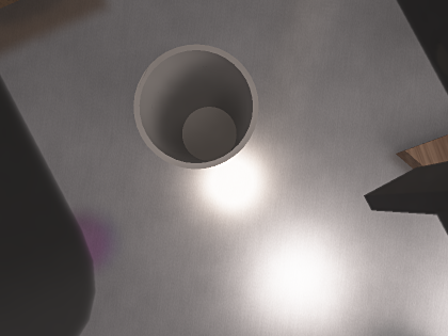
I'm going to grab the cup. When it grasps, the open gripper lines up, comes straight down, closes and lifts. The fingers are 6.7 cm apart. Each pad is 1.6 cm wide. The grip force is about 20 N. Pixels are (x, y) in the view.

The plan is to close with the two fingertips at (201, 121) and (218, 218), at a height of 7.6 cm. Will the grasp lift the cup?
Yes
